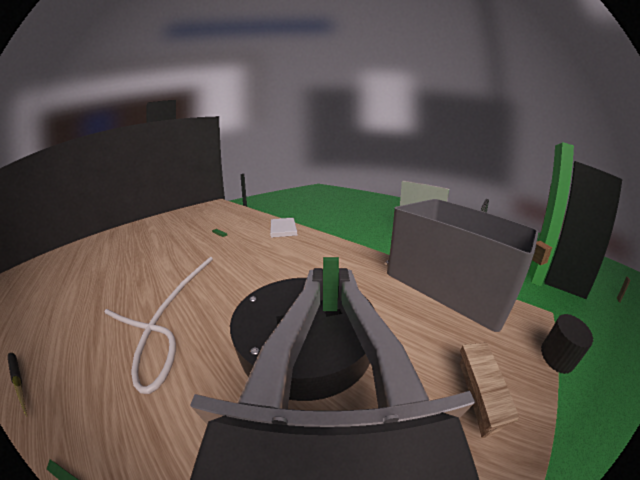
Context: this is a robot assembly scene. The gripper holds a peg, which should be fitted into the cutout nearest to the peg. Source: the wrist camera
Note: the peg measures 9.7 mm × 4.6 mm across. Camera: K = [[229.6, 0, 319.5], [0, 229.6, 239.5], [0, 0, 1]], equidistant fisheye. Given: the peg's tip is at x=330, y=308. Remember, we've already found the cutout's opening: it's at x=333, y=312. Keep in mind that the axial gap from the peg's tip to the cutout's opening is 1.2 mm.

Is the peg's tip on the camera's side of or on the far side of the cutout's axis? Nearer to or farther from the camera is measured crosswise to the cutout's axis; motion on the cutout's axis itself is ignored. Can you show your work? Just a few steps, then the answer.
Tip at x=330, y=308, cutout at x=333, y=312
Gap along the axis ≈ 1.2 mm
Pushed straight in, it lands at x=330, y=310
Its miss has a component of 1.9 px away from the camera
Scale that way ≈ 0.92 px/mm
Offset = 1.9 / 0.92 = 2.1 mm
So: far side
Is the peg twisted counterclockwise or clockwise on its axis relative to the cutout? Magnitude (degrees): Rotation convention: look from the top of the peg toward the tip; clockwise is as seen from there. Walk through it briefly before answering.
Across its tip, its midline runs from x=323, y=308 to x=337, y=308
Matched to the cutout, that would run from x=323, y=310 to x=336, y=307
So it's rolled about 16° clockwise
So: clockwise, 16°
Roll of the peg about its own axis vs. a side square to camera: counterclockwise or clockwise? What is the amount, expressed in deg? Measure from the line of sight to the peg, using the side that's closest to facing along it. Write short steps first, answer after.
Across its tip, its midline runs from x=323, y=308 to x=337, y=308
Square to the camera, that would run from x=323, y=308 to x=337, y=309
So it's rolled about 2° counterclockwise
So: counterclockwise, 2°
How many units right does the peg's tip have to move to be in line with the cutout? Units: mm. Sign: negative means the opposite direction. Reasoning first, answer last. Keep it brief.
Tip at x=330, y=308, cutout at x=333, y=312
Gap along the axis ≈ 1.2 mm
Pushed straight in, it lands at x=330, y=310
Its miss has a component of 3.3 px left
Scale that way ≈ 1.44 px/mm
Offset = 3.3 / 1.44 = 2.3 mm
So: +2.3
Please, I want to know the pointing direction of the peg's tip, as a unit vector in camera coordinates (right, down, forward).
[0.01, 0.92, 0.38]
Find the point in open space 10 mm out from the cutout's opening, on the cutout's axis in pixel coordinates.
x=333, y=300
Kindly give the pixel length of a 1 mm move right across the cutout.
1.4
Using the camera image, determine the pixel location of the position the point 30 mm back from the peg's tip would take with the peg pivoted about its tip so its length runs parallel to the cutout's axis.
x=330, y=272
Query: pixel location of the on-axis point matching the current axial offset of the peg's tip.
x=333, y=310
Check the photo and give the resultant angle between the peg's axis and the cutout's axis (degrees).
0°
